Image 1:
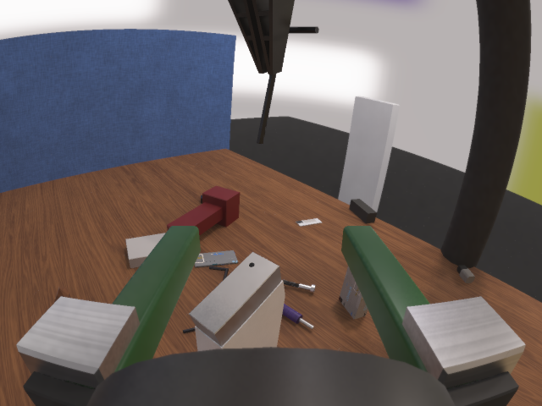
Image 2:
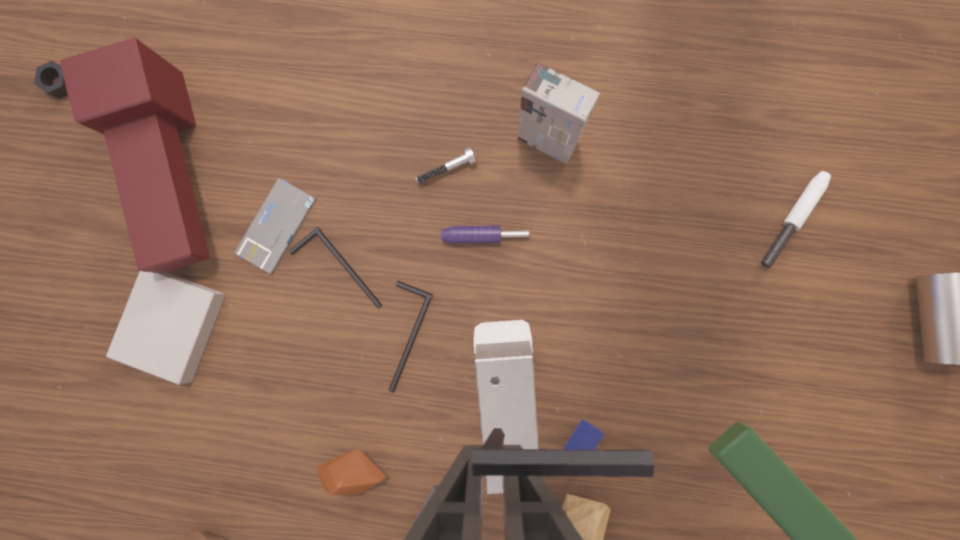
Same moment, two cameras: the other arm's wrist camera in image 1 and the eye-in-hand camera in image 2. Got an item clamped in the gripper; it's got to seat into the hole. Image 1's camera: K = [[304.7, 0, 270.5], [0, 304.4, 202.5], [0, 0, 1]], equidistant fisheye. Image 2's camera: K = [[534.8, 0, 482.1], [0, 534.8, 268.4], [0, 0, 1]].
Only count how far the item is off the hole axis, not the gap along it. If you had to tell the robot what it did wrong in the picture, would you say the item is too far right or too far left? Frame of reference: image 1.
I'd say it's too far right.
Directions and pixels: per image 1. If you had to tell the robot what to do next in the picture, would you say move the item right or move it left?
I'd say move it left.
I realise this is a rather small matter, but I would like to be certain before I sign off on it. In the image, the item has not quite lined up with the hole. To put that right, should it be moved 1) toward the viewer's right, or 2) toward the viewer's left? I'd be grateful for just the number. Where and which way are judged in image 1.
2
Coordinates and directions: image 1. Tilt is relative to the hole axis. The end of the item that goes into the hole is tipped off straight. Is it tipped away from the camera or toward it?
toward
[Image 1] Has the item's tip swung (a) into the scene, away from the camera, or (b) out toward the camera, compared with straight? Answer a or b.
b
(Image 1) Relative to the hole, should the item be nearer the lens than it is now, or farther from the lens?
Nearer
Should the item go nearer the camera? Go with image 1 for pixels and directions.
Yes
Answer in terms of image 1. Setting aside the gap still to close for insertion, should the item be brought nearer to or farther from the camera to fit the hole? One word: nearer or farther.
nearer
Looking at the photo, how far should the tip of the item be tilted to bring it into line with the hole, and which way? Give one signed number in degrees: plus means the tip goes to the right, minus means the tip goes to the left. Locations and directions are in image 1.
20°
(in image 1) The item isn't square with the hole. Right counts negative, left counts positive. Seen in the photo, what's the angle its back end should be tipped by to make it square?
20°
